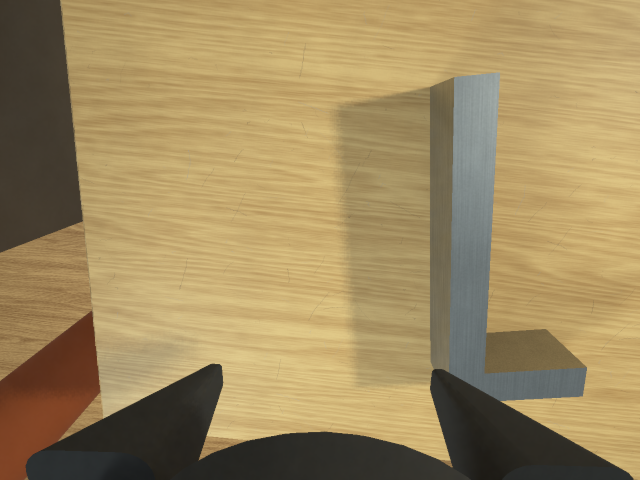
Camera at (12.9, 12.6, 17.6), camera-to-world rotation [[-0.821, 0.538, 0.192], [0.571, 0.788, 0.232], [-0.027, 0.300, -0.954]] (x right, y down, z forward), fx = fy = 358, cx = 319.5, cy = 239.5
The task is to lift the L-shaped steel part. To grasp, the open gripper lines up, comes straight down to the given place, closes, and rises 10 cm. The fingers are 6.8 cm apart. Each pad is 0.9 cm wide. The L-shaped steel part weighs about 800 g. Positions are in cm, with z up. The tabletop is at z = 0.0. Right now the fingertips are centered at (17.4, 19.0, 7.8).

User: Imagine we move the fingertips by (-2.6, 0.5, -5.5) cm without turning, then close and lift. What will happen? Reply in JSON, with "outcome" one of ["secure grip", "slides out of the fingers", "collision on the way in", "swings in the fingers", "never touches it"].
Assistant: {"outcome": "collision on the way in"}

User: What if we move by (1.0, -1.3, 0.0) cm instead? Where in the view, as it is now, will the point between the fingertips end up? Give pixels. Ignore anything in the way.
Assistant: (278, 363)

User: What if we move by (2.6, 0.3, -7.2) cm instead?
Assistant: (291, 314)

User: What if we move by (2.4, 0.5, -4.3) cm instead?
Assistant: (289, 347)

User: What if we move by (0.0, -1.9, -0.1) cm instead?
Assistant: (291, 331)
